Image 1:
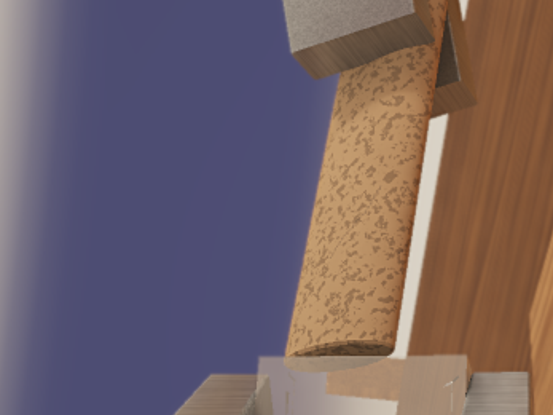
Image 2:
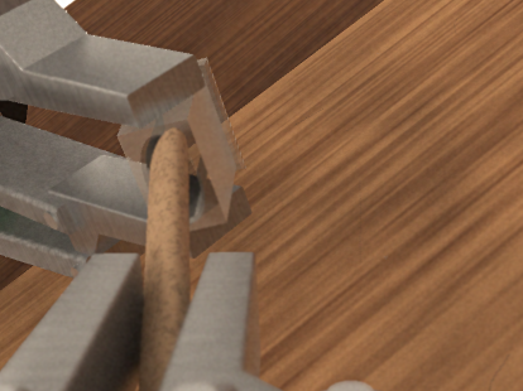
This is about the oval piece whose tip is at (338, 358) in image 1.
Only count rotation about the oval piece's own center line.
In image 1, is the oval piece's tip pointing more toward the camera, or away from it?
Toward
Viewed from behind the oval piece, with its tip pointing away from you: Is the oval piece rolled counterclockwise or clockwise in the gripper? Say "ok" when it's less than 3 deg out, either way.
Clockwise
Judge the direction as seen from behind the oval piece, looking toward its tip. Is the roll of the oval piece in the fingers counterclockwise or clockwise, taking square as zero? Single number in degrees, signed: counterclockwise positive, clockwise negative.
-15
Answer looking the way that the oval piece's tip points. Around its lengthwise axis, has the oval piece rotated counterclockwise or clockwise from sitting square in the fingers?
Clockwise
